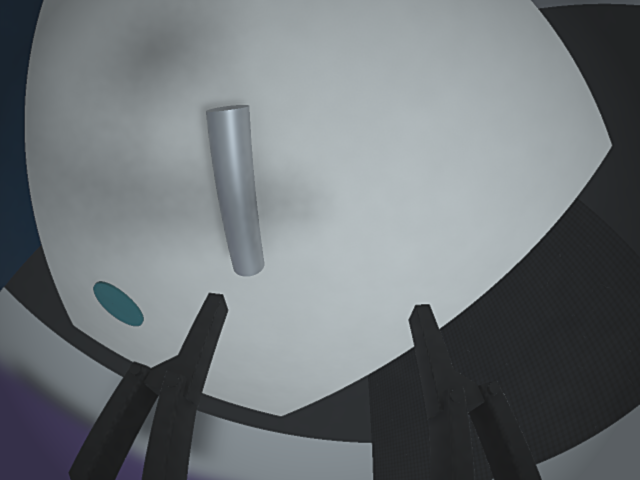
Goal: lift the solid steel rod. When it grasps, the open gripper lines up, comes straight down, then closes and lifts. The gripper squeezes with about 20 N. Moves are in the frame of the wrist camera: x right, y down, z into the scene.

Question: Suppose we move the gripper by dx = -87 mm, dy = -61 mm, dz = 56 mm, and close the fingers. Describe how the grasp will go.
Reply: A finger hits the solid steel rod on the way in.

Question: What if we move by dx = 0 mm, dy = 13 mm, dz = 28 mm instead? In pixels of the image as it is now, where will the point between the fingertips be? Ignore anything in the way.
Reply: (318, 320)

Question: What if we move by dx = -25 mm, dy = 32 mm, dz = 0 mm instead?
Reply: (261, 379)

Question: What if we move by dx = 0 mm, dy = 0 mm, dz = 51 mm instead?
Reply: (319, 287)

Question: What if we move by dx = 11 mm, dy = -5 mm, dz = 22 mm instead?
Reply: (342, 287)
